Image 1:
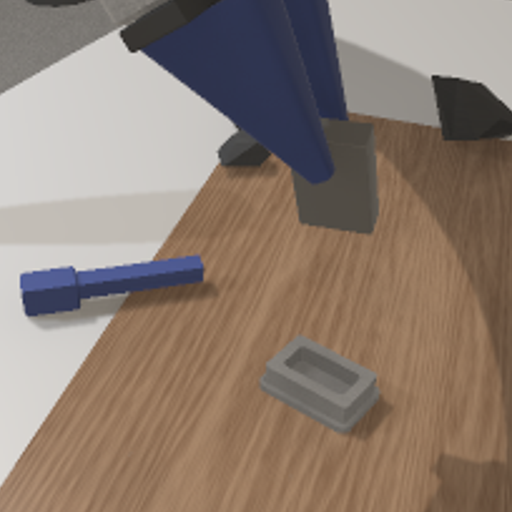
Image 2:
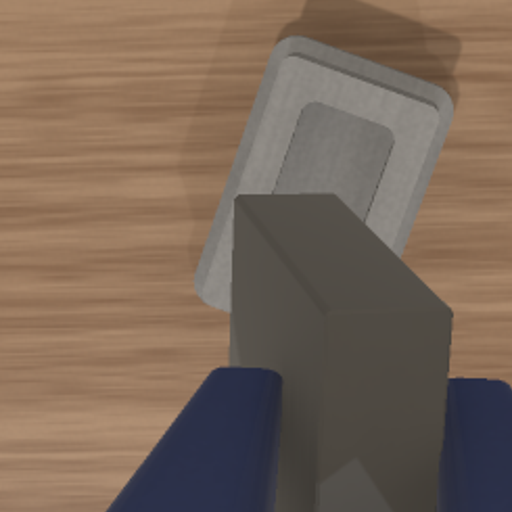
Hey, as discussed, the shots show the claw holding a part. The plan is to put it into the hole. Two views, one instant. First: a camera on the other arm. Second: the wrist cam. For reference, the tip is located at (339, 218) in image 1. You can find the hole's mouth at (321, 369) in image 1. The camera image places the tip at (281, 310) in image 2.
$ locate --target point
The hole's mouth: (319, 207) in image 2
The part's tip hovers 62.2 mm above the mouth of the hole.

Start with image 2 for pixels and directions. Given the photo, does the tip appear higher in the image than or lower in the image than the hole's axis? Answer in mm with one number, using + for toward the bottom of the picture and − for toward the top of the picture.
0.2
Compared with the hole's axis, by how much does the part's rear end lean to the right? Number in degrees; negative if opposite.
16
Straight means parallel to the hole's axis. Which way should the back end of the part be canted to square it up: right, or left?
It should be canted left.
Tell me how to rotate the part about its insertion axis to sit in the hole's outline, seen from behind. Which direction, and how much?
Clockwise, 17 degrees
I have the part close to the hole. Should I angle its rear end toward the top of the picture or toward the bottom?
Top
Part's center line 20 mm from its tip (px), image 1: (334, 170)
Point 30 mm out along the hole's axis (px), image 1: (330, 302)
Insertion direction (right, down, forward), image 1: [-0.02, 0.82, 0.58]
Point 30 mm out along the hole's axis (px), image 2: (306, 248)
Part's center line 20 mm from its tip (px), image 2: (333, 384)
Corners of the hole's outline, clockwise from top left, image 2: (306, 97), (398, 131), (331, 313), (241, 281)
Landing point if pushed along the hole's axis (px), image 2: (315, 208)
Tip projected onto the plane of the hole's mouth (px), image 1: (321, 368)
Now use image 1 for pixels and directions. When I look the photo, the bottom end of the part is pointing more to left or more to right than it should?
right
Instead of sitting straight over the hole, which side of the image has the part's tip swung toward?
Right
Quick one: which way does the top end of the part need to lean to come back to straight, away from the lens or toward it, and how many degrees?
Away from the lens, 15°
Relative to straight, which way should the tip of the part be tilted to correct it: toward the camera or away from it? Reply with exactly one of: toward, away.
toward
